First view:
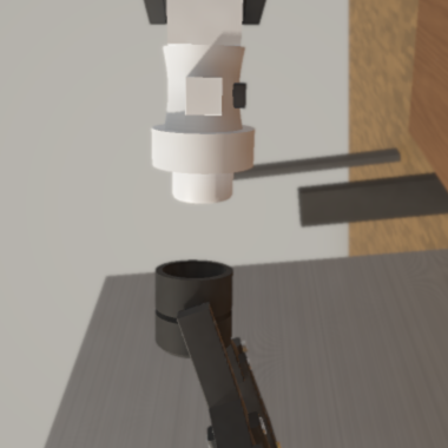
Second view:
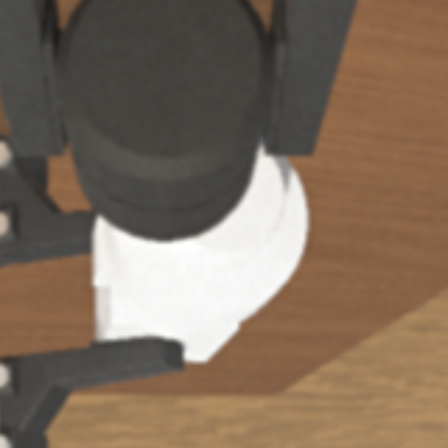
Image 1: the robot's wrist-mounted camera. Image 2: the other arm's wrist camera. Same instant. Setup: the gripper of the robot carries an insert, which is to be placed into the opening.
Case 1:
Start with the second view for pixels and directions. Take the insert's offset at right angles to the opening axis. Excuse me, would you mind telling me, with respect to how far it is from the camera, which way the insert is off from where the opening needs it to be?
Too far from the camera
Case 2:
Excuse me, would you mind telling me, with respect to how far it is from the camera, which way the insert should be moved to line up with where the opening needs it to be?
Nearer the camera
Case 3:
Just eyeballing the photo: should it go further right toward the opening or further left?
It should go further left.
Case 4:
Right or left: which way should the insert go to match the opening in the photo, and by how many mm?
Left, 8.9 mm
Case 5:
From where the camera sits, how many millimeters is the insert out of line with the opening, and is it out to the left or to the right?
8.9 mm, to the right
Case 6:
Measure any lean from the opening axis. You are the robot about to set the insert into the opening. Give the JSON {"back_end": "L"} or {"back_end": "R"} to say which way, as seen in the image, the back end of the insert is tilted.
{"back_end": "L"}
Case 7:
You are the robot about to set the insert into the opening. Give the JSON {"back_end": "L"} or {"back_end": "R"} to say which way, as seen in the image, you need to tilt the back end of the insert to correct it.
{"back_end": "R"}
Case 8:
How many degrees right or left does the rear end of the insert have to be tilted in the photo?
9° right.
